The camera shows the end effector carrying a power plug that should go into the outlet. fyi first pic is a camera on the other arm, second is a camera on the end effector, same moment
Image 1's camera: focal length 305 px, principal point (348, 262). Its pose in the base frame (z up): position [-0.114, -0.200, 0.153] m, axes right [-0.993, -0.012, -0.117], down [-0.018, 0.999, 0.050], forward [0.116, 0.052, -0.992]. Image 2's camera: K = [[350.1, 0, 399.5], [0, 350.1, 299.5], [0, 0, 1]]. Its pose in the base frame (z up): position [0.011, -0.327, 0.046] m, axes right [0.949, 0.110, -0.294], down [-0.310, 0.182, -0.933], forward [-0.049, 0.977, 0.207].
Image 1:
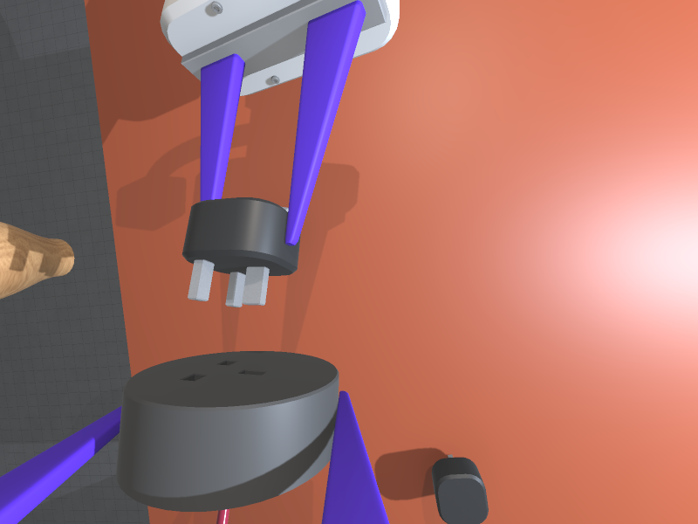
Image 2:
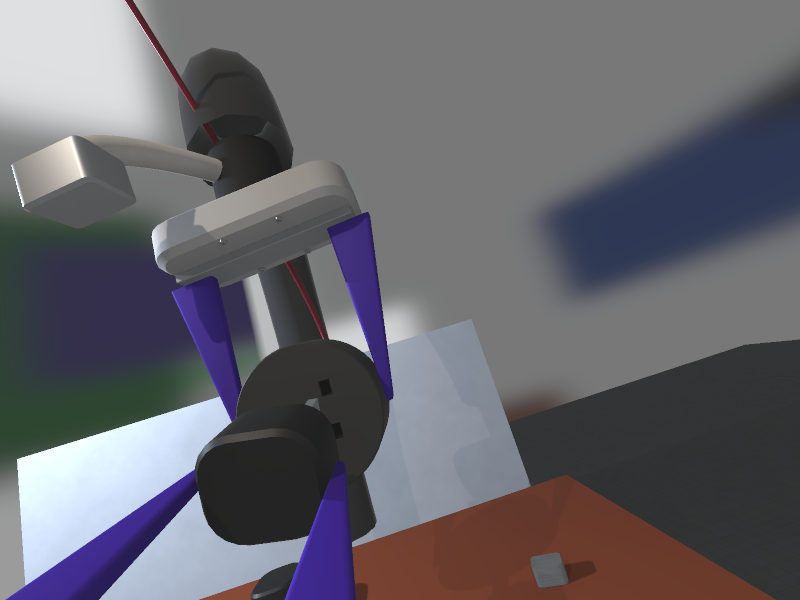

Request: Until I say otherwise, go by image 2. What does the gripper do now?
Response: Swing the power plug's back end 2.3 degrees to the left and 9.0 degrees toward the top of the picture, pivoting on its leading end. Twist it 6.6 degrees anticlockwise, as seen from its back end. Shift the power plug 1.7 mm to the left and 0.9 mm toward the top of the picture. Then push it straight in.
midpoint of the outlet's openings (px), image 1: (234, 370)
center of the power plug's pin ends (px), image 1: (237, 304)
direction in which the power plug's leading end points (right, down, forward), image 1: [-0.05, 0.97, -0.24]
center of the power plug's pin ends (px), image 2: (297, 433)
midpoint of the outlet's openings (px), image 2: (312, 414)
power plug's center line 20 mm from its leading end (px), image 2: (280, 459)
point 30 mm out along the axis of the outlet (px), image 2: (289, 434)
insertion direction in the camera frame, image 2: [0.07, 0.05, 1.00]
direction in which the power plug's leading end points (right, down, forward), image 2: [0.03, -0.10, 0.99]
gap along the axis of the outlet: 25.7 mm
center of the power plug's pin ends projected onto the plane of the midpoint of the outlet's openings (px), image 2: (316, 416)
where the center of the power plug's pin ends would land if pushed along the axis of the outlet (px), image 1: (233, 369)
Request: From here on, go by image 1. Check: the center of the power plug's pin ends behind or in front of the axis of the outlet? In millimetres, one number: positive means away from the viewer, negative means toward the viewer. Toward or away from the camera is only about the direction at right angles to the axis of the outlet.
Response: 1.9
